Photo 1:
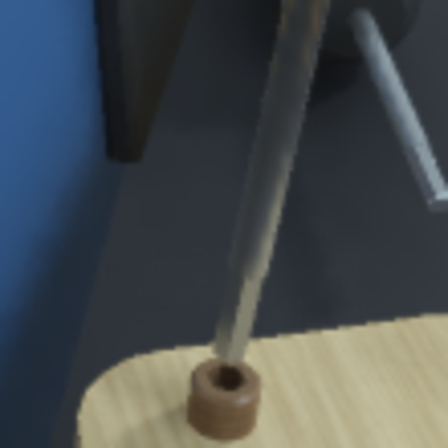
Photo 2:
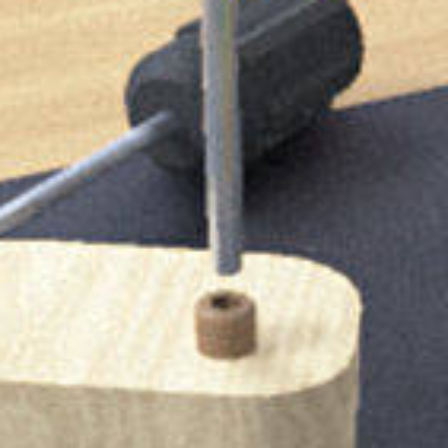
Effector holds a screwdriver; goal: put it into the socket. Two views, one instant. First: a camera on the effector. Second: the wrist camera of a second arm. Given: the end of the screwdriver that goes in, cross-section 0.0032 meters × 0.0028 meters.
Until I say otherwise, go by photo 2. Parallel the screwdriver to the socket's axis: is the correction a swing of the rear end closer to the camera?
Yes

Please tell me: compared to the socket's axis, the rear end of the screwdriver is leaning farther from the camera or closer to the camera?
Farther

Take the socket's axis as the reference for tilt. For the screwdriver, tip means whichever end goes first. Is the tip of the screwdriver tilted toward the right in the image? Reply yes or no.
yes

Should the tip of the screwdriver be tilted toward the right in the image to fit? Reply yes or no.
no
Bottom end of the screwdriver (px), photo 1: (229, 351)
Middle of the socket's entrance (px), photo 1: (226, 377)
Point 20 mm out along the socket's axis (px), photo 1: (250, 196)
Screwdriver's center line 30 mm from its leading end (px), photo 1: (291, 73)
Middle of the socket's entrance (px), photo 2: (225, 302)
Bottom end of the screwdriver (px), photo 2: (227, 271)
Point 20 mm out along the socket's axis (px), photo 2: (225, 109)
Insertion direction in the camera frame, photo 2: [-0.03, 0.81, 0.58]
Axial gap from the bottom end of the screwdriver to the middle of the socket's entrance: 0.0033 m
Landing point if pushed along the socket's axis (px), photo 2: (227, 301)
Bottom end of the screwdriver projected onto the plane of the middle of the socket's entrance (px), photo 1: (225, 378)
